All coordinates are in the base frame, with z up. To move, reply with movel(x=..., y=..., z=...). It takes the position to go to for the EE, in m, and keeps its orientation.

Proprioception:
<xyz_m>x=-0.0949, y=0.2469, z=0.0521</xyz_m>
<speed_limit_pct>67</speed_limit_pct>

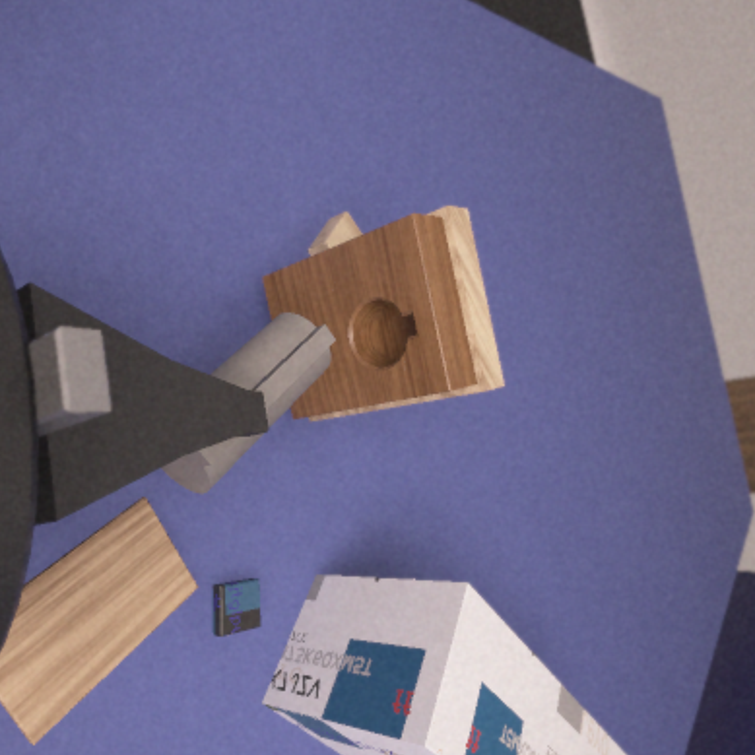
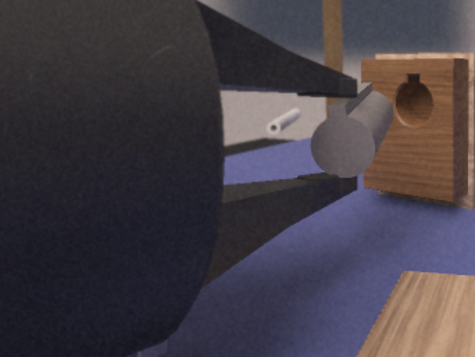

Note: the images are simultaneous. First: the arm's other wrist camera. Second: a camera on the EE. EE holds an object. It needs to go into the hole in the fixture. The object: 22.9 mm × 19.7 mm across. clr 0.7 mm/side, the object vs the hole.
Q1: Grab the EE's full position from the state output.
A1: x=-0.0949, y=0.2469, z=0.0521
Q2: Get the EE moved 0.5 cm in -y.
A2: movel(x=-0.0949, y=0.2419, z=0.0521)
